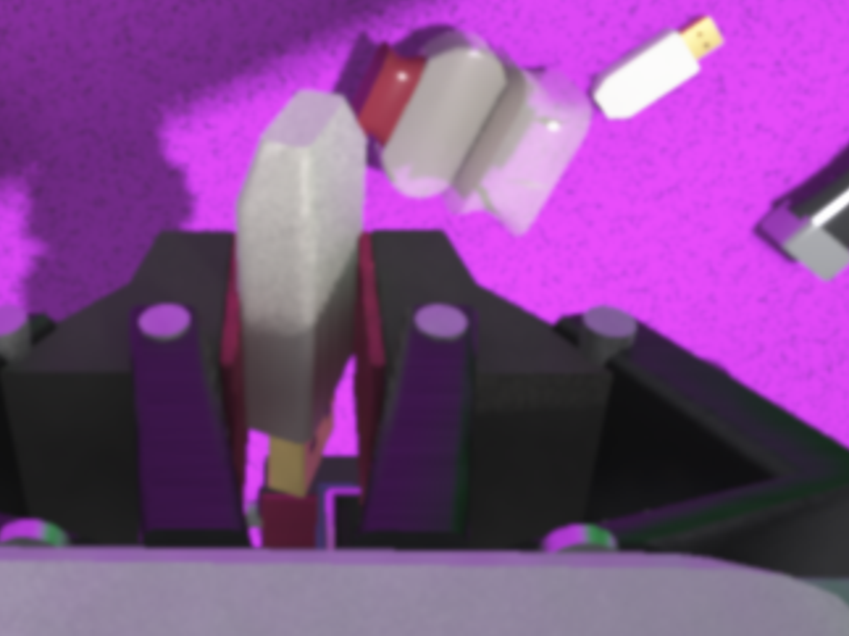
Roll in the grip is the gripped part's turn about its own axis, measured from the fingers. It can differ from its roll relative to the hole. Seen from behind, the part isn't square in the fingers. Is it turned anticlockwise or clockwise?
clockwise
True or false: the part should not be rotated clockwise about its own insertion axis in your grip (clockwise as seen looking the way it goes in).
True
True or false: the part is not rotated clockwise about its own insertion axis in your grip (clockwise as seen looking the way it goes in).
False
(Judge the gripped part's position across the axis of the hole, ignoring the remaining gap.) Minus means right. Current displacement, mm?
6 mm
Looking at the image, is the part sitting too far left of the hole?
Yes
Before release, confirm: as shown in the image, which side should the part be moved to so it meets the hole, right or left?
Right
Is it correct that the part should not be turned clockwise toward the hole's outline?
Yes
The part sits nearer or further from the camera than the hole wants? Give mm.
Further, 3 mm.
